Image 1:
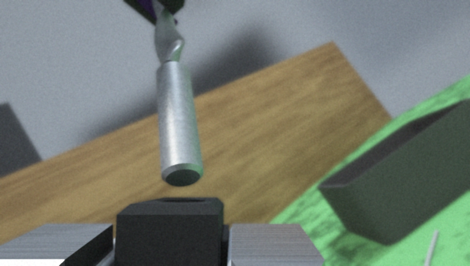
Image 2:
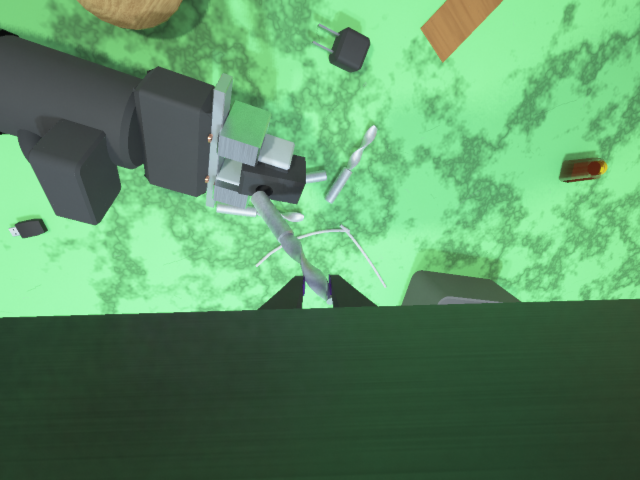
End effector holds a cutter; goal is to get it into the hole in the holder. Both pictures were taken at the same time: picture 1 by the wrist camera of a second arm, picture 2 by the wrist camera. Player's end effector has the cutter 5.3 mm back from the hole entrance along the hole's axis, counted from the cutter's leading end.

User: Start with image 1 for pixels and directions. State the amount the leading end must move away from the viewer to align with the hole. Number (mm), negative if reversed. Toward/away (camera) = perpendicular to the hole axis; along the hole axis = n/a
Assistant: 3.6
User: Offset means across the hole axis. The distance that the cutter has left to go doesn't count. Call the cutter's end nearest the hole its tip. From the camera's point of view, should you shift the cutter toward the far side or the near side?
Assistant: The far side
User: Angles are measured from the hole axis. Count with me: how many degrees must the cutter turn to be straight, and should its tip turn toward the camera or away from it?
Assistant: 30.0 degrees, away from the camera.
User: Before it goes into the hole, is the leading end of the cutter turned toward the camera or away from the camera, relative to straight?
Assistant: toward
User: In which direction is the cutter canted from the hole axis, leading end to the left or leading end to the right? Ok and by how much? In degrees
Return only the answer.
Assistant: right, 5.9 degrees
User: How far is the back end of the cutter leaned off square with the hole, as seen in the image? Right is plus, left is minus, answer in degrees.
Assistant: -5.9°
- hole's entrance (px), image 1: (184, 200)
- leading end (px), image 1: (183, 178)
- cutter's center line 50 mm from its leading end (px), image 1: (169, 43)
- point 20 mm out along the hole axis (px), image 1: (186, 119)
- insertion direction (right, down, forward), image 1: [0.00, 0.99, -0.14]
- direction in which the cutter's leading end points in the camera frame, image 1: [0.17, 0.79, -0.59]
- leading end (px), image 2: (257, 196)
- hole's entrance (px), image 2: (264, 190)
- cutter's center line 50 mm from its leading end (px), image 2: (299, 255)
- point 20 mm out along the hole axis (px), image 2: (262, 216)
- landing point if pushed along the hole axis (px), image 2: (258, 189)
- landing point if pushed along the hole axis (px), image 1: (182, 201)
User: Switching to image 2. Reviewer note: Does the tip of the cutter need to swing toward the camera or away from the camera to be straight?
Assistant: The tip needs to swing 7.9° toward the camera.
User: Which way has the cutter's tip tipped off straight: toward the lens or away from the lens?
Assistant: Away from the lens, by 7.9°.
